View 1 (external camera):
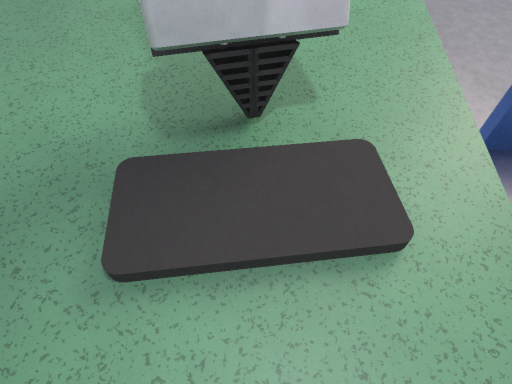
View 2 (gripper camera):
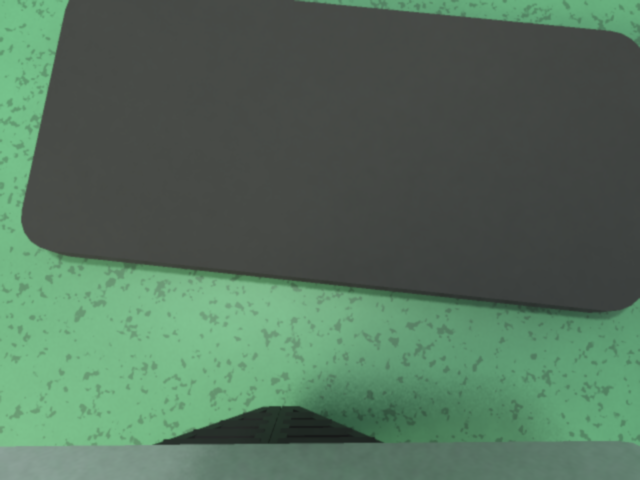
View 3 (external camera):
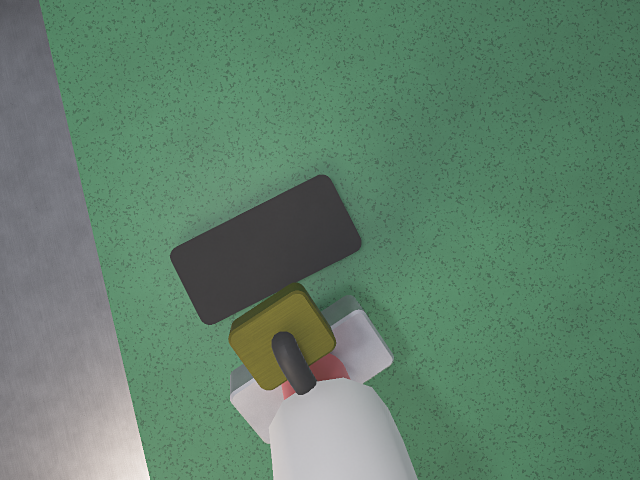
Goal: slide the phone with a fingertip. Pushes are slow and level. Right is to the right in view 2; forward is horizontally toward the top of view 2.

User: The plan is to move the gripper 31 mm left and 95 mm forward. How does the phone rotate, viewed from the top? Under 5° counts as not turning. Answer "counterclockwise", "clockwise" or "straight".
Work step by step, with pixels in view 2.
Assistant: The push goes from (282, 433) to (176, 76).
In view 2, it goes mostly up.
The center of mass is at (340, 143).
The push's line passes left of the center of mass.
Pushing up, left of the center of mass, turns it clockwise.
Answer: clockwise

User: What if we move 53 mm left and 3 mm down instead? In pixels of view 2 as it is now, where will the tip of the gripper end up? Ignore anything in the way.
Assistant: (74, 431)
